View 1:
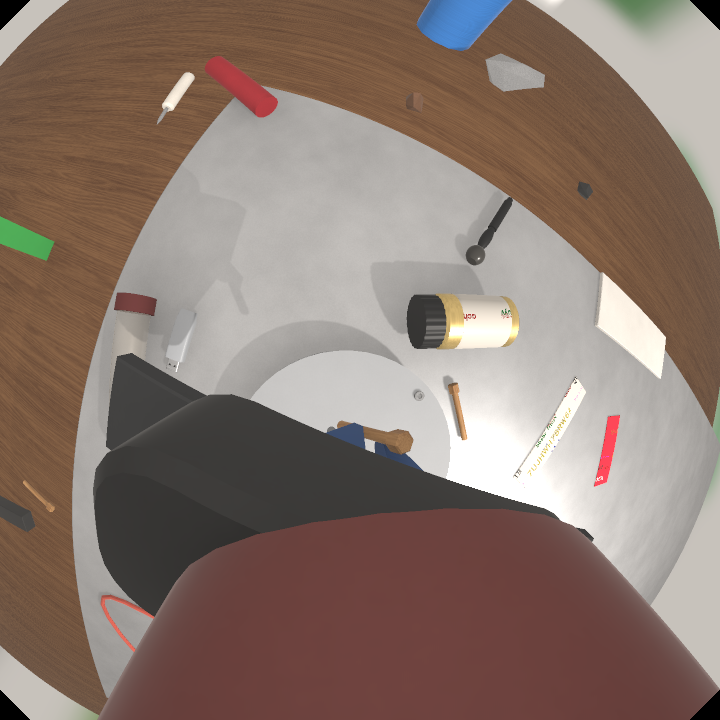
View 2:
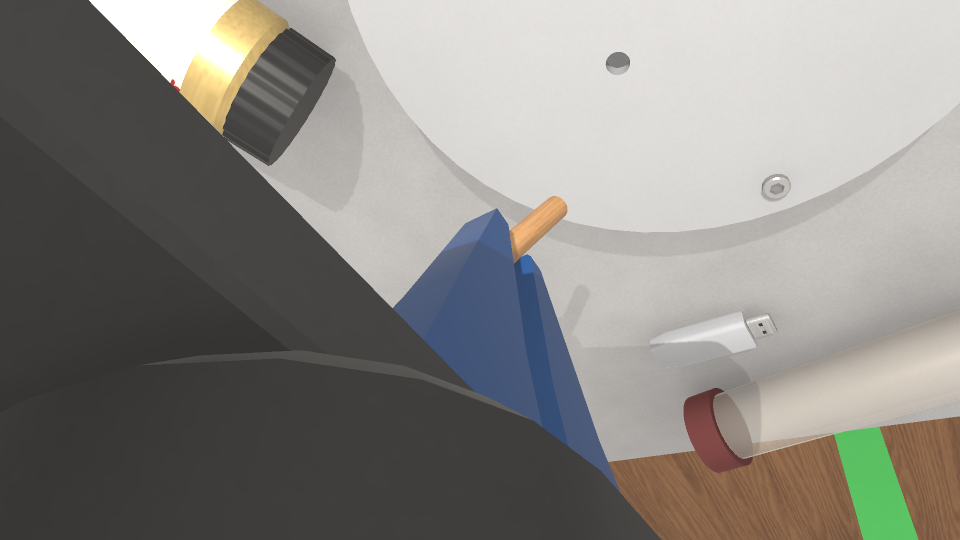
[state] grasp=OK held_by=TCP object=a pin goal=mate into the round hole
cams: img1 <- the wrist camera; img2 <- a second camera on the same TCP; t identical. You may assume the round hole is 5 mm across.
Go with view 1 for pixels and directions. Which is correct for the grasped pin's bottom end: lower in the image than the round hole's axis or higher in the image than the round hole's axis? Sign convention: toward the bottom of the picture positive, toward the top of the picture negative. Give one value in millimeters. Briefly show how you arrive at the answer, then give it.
Tip at x=341, y=425, round hole at x=331, y=430
Gap along the axis ≈ 39.3 mm
Pushed straight in, it lands at x=332, y=408
Its miss has a component of 22.6 px toward the top of the picture
Scale that way ≈ 1.78 px/mm
Offset = 22.6 / 1.78 = 12.7 mm
Final answer: -12.7

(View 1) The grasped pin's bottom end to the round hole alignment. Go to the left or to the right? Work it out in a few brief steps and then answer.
Tip at x=341, y=425, round hole at x=331, y=430
Gap along the axis ≈ 39.3 mm
Pushed straight in, it lands at x=332, y=408
Its miss has a component of 1.4 px to the right
Scale that way ≈ 1.83 px/mm
Offset = 1.4 / 1.83 = 0.8 mm
Final answer: left

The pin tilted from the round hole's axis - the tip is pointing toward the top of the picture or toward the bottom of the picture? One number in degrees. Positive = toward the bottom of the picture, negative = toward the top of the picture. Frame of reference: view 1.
4
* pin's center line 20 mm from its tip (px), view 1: x=368, y=433
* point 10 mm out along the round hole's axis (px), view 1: x=333, y=435
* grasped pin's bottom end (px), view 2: x=556, y=207
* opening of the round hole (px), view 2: x=617, y=63
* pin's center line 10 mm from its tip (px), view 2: x=530, y=230
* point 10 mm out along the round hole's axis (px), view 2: x=616, y=84
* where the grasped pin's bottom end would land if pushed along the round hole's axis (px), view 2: x=573, y=103
